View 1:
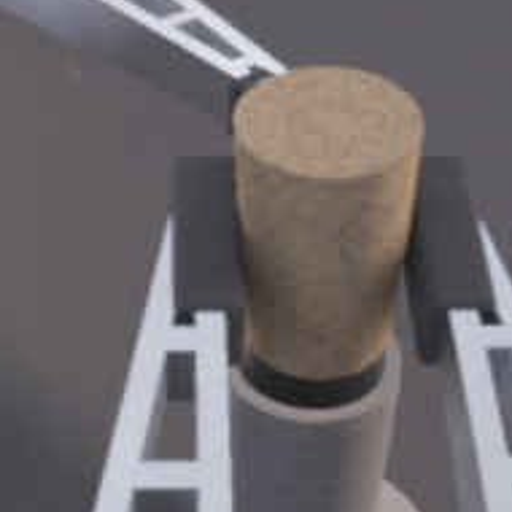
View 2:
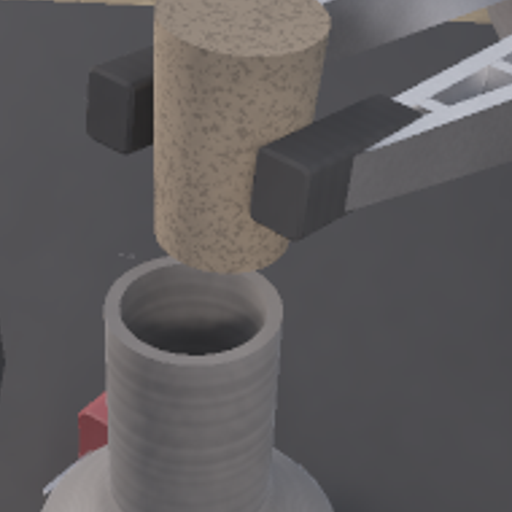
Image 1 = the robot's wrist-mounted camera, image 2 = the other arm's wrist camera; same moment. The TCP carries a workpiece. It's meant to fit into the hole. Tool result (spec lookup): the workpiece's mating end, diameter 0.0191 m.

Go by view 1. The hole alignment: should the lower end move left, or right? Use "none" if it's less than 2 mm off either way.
none
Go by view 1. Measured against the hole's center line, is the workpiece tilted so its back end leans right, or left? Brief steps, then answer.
Lower end at [317, 327]
30 mm back along its center line: [328, 124]
If it were straight, that would be at [337, 120]
The difference has a component of 8.7 px left
At about 9.37 px/mm, that's 8.7 / 9.37 = 0.9 mm
Its back end leans asin(0.9 / 30) = 2° that way, so its lower end points right
Final answer: left
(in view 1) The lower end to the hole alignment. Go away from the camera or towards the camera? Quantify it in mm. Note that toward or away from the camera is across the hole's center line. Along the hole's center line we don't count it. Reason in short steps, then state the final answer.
View 1: lower end at [317, 327], hole at [310, 355]
View 2: lower end at [222, 232], hole at [193, 307]
Let g be the gap along the axis, d the offset away from view 1's camera, and s the offset to the right in view 1
s ≈ 0.5 mm
In view 1 it looks 3.4 mm out along the axis: 0.72 g + 0.69 d = 3.4
In view 2 it looks 9.7 mm out along the axis: 0.78 g - 0.41 d + 0.47 s = 9.7
Solving: g = 9.5 mm, d = -5.0 mm
Final answer: away, 5.0 mm
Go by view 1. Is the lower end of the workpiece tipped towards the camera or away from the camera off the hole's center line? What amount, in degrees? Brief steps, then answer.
If it were straight, the workpiece would be seen about 48° from end-on
It's seen about 46° from end-on
Its back end leans 48 - 46 = 2° towards the camera, so its lower end points away from the camera
Final answer: away, 2°
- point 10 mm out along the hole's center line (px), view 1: [316, 296]
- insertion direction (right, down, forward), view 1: [0.00, 0.79, 0.61]
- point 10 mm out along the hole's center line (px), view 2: [195, 245]
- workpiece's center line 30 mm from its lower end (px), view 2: [242, 19]
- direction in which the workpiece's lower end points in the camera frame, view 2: [-0.09, 0.76, 0.64]
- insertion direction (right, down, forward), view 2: [-0.04, 0.76, 0.64]
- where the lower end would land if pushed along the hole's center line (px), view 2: [220, 290]
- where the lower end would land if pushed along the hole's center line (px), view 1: [311, 382]
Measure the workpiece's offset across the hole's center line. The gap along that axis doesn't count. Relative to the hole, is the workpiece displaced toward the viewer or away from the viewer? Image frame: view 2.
Away from the viewer
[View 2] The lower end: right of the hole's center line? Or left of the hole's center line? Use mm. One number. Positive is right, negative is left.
3.4
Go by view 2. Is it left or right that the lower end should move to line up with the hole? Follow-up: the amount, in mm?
left, 3.4 mm
